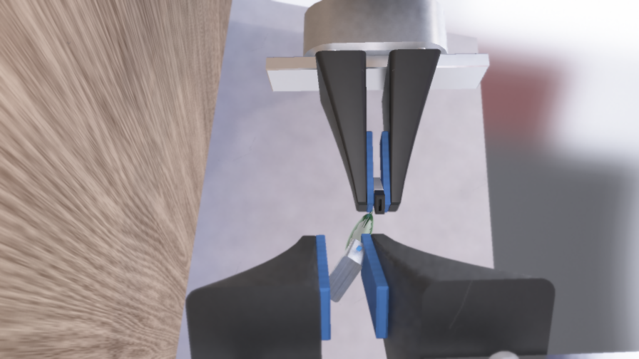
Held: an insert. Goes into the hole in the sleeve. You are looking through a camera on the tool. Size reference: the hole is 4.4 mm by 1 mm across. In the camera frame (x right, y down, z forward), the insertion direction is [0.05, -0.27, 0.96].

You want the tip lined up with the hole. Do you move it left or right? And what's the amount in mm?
Right, 3.9 mm
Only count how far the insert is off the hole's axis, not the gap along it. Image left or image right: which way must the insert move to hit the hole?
Image right
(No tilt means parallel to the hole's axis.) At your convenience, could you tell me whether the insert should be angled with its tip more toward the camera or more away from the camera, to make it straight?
Toward
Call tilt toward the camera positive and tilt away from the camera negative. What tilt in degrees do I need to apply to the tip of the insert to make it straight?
+3°
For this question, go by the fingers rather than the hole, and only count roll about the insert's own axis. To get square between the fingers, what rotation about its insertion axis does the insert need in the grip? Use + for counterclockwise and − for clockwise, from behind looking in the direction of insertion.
31°
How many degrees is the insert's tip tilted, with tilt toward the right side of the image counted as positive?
11°
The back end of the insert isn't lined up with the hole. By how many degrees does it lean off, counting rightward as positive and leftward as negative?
-11°
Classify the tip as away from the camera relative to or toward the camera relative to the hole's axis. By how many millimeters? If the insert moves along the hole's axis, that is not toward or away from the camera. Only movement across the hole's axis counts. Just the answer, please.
Toward, 0.9 mm
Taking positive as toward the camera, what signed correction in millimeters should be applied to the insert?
-0.9 mm
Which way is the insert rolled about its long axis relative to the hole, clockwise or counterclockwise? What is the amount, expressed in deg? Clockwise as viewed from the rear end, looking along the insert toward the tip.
Clockwise, 31°
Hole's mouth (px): (380, 205)
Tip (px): (369, 214)
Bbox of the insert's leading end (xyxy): [365, 208, 374, 219]
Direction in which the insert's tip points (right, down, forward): [0.25, -0.25, 0.94]
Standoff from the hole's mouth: 9.4 mm
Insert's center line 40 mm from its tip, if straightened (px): (378, 271)
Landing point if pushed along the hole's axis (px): (368, 204)
